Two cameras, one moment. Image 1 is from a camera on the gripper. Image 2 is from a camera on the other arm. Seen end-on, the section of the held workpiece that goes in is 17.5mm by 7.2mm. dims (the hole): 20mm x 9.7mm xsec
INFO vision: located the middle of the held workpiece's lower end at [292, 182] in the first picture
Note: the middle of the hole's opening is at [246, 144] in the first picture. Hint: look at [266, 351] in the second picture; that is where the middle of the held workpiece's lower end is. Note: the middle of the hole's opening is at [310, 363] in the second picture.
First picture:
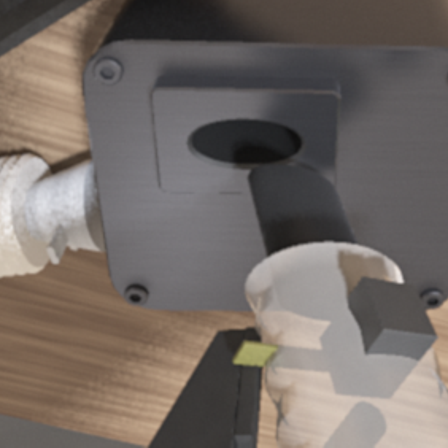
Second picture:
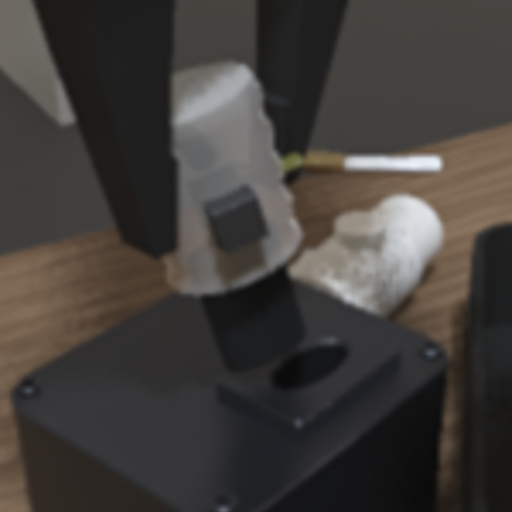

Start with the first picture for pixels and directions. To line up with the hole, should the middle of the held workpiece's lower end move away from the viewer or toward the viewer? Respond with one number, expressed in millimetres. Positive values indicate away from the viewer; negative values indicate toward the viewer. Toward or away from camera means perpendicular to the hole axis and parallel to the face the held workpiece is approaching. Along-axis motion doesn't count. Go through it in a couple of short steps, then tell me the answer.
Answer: The first picture: tip at [292, 182], hole at [246, 144]
The second picture: tip at [266, 351], hole at [310, 363]
Let g be the gap along the axis, d the offset away from the first picture's camera, and s the offset to the right in the first picture
s ≈ 8.6 mm
In the first picture it looks 5.4 mm out along the axis: 0.56 g + 0.82 d - 0.05 s = 5.4
In the second picture it looks 2.3 mm out along the axis: 0.82 g + 0.4 d - 0.41 s = 2.3
Solving: g = 5.5 mm, d = 3.4 mm
So: -3.4
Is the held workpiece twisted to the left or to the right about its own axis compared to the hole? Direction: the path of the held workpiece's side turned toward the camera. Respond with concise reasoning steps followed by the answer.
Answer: Across its tip, its midline runs from [250, 172] to [331, 191]
Matched to the hole, that would run from [246, 188] to [336, 175]
So it's rolled about 26° to the right
So: Right
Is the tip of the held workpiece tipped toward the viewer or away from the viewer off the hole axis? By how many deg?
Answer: Toward, 4°
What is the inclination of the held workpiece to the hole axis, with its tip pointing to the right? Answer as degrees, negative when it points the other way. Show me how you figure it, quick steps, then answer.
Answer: Tip at [292, 182]
30 mm back along its center line: [338, 322]
If it were straight, that would be at [286, 314]
The difference has a component of 53.2 px to the right
At about 7.17 px/mm, that's 53.2 / 7.17 = 7.4 mm
Its back end leans asin(7.4 / 30) = 14° that way, so its tip points to the left
So: -14
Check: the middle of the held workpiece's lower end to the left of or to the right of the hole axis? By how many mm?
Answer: Right, 8.6 mm
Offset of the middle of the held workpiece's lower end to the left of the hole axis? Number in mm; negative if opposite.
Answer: -8.6
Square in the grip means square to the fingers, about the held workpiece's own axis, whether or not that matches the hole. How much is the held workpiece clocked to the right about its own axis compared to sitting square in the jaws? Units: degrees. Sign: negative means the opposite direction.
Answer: 29
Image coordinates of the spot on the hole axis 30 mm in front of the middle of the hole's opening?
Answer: [229, 264]
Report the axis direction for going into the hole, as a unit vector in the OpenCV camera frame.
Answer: [-0.01, -0.47, 0.89]
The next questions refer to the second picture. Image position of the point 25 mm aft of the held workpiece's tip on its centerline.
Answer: [233, 249]
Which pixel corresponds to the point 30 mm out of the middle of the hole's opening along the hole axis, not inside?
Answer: [310, 229]
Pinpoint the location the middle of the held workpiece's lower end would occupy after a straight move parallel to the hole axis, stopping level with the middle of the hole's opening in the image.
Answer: [267, 374]
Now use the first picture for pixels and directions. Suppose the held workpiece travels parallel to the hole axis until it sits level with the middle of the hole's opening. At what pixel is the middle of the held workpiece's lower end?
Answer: [292, 163]
